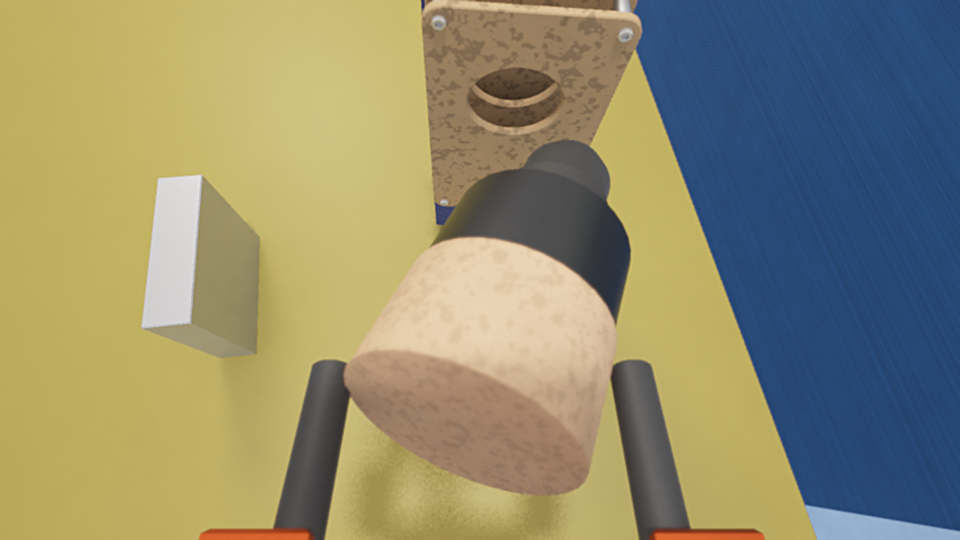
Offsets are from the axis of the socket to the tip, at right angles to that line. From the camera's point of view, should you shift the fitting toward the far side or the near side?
The near side

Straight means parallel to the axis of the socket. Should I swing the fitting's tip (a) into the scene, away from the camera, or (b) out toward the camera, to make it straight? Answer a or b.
b

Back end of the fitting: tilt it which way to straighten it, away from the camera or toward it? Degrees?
Away from the camera, 25°

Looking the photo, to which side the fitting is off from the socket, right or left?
Right

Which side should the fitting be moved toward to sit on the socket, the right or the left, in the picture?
left

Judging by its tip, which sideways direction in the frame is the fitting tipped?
Right

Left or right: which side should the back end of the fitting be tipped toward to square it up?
Right
